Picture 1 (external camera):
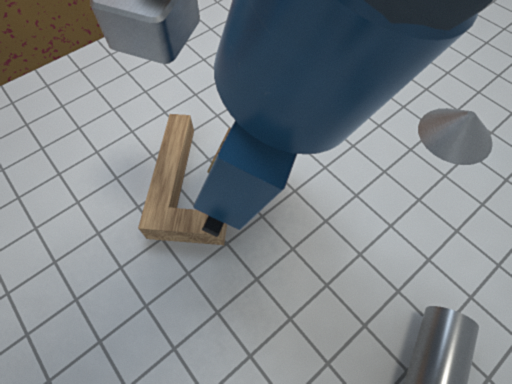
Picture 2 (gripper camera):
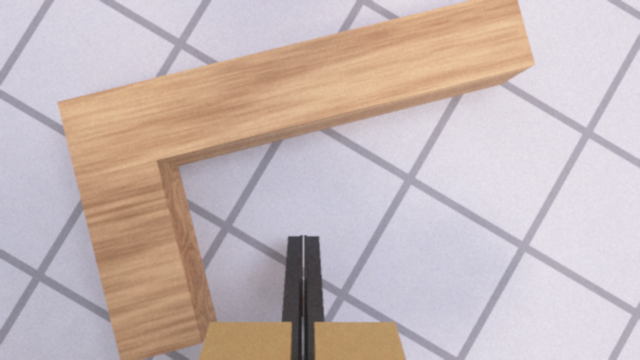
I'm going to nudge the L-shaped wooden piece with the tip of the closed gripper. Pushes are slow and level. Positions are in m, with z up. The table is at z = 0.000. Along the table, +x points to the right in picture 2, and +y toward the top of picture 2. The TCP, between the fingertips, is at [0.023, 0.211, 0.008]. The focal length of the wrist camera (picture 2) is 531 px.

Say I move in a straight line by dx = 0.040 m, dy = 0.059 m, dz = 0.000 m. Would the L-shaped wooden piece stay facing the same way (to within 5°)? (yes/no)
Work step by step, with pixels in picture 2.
The push goes from [303, 278] to [459, 49].
In picture 2, it goes mostly up.
The center of mass is at [259, 137].
The push's line passes right of the center of mass.
Pushing up, right of the center of mass, turns it counterclockwise.
Answer: no
